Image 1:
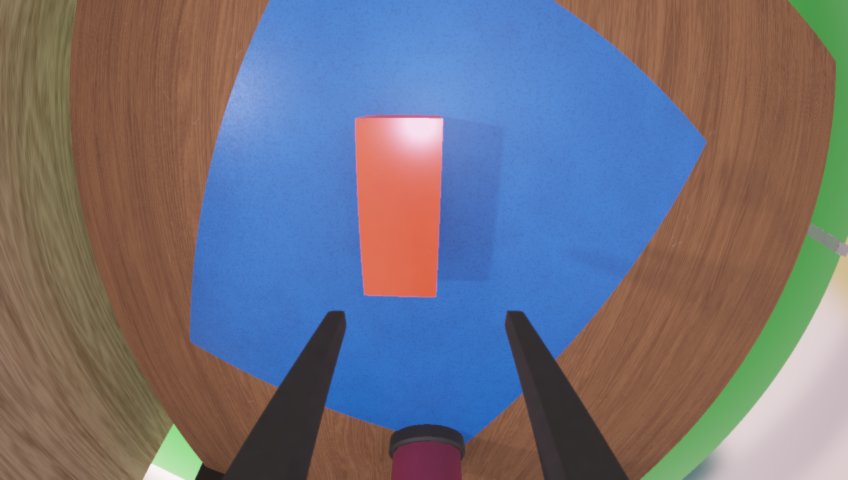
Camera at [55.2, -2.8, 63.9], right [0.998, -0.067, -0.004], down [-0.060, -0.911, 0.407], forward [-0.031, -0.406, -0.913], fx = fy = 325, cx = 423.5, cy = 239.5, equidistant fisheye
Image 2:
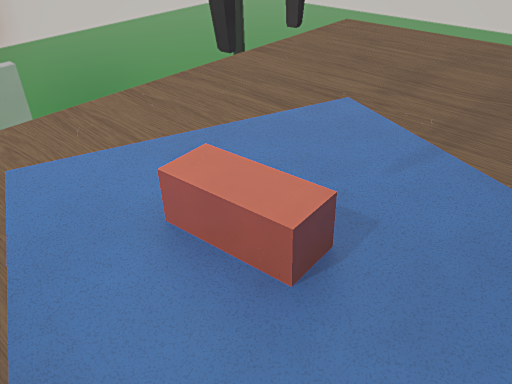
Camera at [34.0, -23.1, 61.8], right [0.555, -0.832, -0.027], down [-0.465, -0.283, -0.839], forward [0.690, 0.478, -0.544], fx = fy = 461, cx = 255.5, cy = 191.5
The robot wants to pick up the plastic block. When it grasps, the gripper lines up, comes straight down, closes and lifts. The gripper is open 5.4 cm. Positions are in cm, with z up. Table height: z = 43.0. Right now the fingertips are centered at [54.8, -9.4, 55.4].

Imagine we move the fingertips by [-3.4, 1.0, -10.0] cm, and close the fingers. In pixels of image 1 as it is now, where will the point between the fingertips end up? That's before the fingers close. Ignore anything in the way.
[367, 203]

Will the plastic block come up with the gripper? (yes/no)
no

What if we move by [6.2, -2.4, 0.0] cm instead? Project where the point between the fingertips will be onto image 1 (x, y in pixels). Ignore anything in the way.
[584, 352]

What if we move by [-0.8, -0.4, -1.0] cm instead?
[404, 310]

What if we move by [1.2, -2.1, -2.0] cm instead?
[457, 328]

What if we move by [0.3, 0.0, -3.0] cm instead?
[432, 274]
